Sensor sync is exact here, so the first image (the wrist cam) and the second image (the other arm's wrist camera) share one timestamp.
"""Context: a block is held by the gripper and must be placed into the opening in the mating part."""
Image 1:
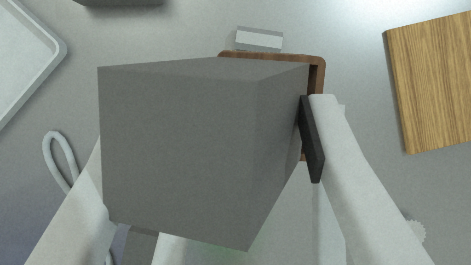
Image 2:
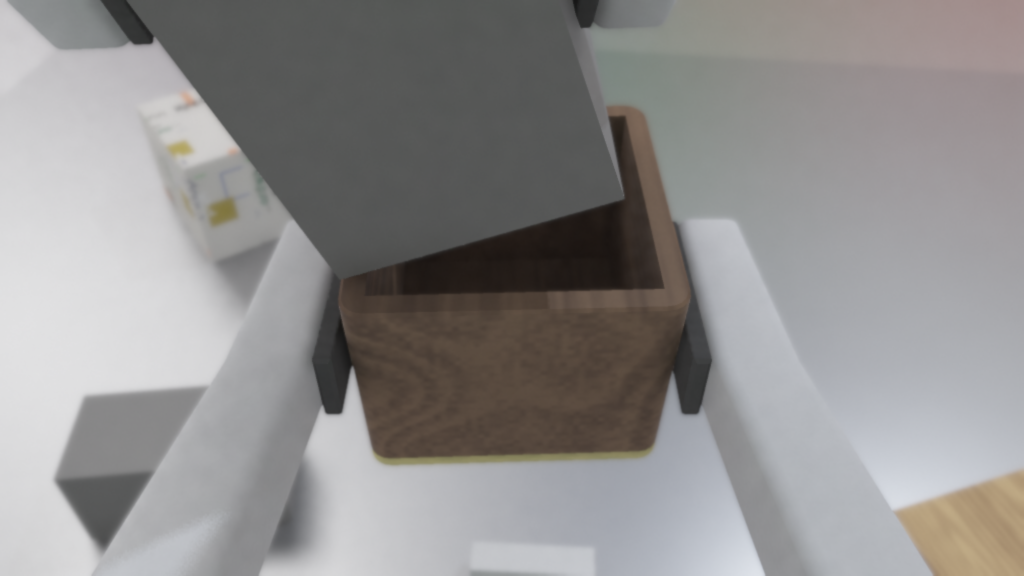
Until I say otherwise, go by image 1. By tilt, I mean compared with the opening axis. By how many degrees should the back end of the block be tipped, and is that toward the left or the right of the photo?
19.7°, toward the right.

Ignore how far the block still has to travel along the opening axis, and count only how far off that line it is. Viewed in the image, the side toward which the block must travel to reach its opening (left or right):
Right

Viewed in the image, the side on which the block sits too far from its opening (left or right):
Left

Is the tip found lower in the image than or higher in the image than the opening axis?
Higher

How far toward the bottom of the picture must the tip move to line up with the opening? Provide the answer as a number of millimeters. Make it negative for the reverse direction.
+1.8

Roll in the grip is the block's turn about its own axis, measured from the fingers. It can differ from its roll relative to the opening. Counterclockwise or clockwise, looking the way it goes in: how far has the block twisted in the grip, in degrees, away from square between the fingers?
clockwise, 3.6 degrees

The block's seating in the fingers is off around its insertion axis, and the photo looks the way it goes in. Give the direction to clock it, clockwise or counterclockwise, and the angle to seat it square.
counterclockwise, 3.6°
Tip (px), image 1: [258, 107]
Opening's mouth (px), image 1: [267, 108]
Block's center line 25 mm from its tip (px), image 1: [238, 119]
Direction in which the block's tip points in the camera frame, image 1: [0.32, -0.22, 0.92]
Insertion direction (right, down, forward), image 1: [-0.02, -0.23, 0.97]
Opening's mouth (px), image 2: [510, 195]
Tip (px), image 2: [475, 148]
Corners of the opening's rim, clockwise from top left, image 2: [386, 119], [625, 115], [664, 289], [364, 296]
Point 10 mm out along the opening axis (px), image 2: [510, 136]
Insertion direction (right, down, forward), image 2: [0.00, 0.69, 0.73]
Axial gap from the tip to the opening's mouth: 7.0 mm
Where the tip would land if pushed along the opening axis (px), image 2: [477, 188]
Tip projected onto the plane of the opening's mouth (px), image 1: [256, 104]

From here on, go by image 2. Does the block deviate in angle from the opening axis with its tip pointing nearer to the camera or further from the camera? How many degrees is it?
1.3° further

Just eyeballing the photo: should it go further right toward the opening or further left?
It should go further right.

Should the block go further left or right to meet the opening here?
right
